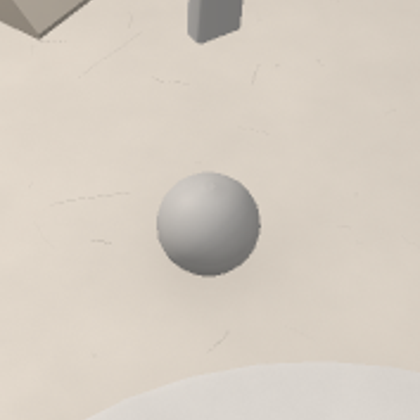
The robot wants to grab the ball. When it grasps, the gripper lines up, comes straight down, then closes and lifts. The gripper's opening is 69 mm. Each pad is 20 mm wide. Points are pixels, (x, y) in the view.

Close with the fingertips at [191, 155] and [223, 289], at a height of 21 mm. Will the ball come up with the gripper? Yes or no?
Yes
